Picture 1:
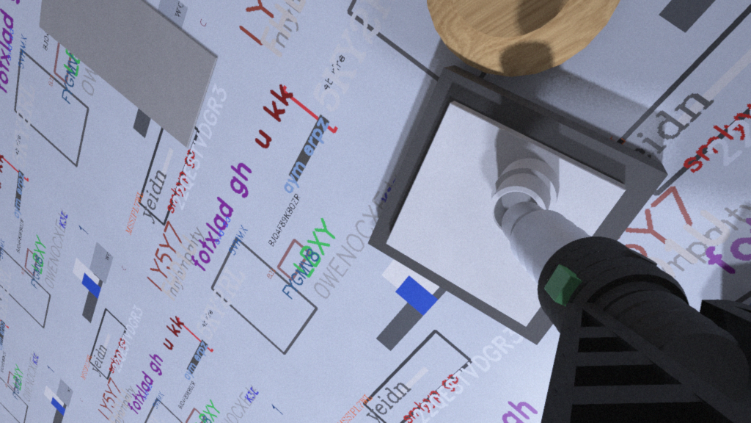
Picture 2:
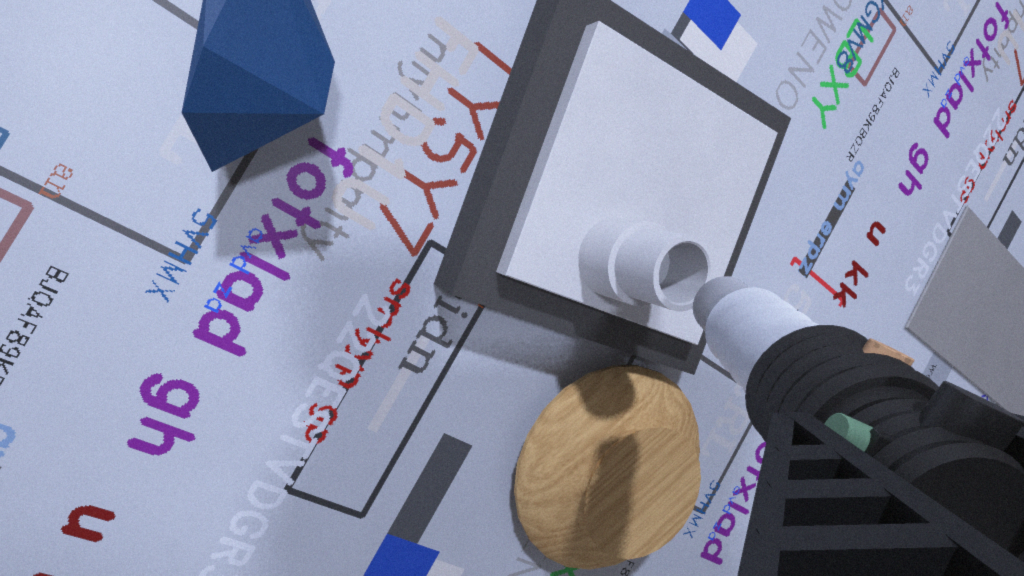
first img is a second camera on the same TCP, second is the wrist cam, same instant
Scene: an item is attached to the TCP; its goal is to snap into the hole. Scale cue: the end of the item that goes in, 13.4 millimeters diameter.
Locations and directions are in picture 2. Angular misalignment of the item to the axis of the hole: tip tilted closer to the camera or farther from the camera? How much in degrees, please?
Farther, 22°
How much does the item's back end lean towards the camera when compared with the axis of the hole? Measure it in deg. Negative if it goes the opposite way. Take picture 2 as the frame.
22
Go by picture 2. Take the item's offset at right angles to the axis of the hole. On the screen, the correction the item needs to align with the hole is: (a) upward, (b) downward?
(a) upward
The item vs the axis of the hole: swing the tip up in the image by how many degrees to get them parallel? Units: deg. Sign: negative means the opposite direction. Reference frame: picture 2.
-11
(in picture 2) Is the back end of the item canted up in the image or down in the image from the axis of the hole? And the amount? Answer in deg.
Down, 11°
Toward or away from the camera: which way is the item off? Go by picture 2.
Toward the camera
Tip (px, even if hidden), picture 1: x=523, y=222
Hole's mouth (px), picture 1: x=516, y=213
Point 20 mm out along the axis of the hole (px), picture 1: x=506, y=234
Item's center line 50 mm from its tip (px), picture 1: x=602, y=297
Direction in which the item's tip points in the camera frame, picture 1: [0.00, -0.28, 0.96]
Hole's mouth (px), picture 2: x=685, y=273
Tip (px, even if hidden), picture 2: x=722, y=304
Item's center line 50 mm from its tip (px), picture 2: x=834, y=408
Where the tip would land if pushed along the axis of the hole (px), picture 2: x=670, y=290
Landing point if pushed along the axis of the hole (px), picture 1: x=530, y=204
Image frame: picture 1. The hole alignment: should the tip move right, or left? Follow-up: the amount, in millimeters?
Left, 3.0 mm
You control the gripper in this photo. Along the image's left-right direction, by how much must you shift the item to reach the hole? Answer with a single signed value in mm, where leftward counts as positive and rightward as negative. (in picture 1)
+3.0 mm
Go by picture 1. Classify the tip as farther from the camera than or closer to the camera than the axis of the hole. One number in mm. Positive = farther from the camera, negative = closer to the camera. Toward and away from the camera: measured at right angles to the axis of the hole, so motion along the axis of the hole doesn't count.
-4.9
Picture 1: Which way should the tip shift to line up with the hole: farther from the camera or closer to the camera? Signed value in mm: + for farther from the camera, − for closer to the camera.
4.9
